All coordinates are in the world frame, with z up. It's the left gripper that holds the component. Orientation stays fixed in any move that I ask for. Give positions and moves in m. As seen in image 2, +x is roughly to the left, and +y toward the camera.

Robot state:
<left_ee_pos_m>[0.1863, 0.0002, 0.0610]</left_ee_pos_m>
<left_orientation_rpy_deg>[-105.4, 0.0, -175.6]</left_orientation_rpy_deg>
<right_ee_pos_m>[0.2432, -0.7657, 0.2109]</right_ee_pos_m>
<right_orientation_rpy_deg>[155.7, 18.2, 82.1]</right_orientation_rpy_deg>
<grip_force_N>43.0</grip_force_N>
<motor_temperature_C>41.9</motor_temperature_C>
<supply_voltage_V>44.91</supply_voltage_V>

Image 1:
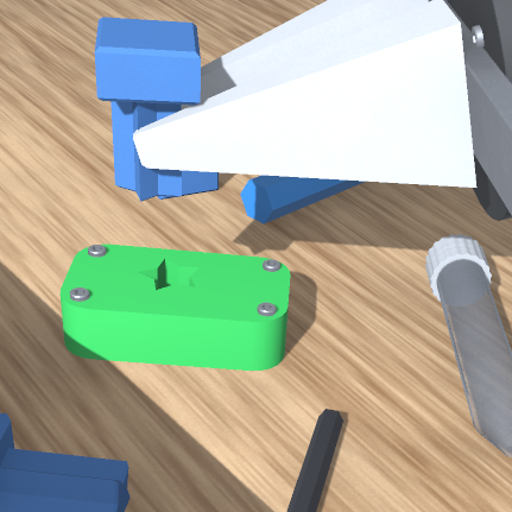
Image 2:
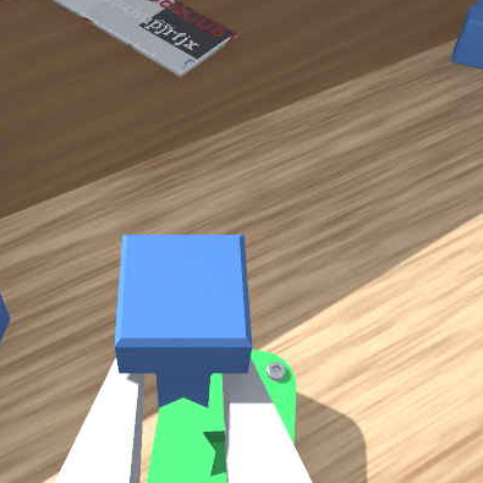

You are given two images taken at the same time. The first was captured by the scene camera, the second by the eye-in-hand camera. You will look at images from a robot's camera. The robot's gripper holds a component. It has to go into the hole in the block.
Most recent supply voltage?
44.91 V

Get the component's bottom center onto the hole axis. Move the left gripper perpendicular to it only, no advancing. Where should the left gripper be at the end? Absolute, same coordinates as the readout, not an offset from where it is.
[0.1732, 0.0035, 0.0610]

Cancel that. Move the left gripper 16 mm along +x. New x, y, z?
[0.2023, 0.0002, 0.0610]
